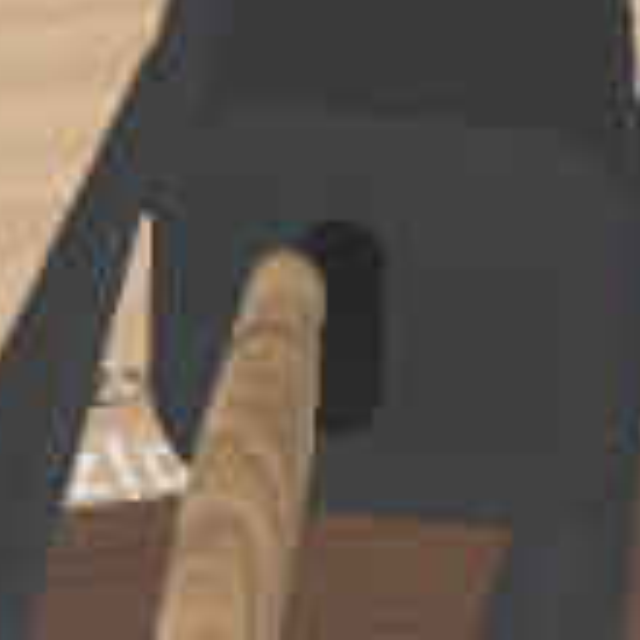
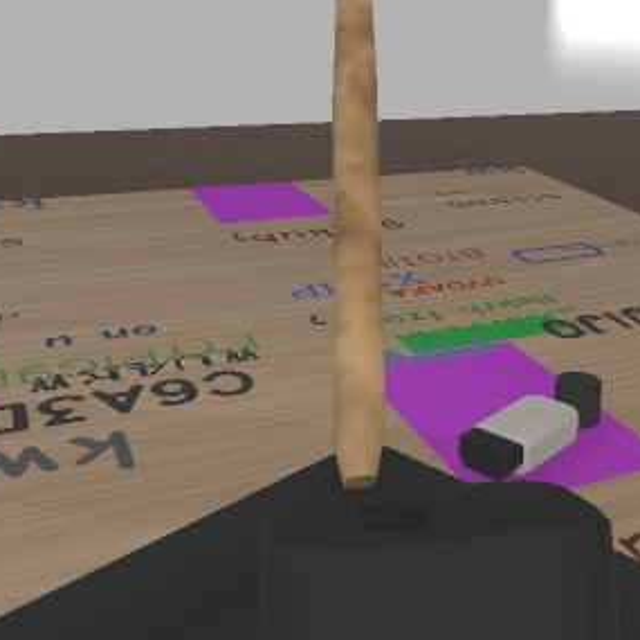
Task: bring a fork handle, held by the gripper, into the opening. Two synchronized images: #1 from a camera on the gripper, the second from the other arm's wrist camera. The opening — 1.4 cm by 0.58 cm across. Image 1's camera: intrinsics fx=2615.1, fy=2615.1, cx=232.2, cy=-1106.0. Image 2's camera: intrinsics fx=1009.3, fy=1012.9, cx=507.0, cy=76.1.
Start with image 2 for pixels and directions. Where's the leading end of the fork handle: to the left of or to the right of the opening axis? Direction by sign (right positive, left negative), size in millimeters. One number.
-3.0
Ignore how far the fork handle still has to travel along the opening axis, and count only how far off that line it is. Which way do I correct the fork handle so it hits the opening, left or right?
right
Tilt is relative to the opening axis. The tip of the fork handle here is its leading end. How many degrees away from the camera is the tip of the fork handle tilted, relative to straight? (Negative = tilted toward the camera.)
-17°
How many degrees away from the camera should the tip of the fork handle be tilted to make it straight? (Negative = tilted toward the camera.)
17°
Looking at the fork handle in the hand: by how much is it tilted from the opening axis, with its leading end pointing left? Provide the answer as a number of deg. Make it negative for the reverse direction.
0
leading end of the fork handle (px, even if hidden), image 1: (284, 349)
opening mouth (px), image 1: (337, 327)
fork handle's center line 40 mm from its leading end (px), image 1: (232, 566)
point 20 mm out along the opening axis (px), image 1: (307, 532)
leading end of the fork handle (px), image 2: (359, 482)
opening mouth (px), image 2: (393, 516)
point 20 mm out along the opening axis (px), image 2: (387, 295)
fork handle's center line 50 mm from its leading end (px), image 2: (353, 26)
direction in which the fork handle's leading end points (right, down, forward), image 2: [0.09, 0.87, -0.48]
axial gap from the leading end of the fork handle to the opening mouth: 3.2 mm
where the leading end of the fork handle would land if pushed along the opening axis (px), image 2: (360, 519)
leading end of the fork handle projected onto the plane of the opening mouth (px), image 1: (290, 320)
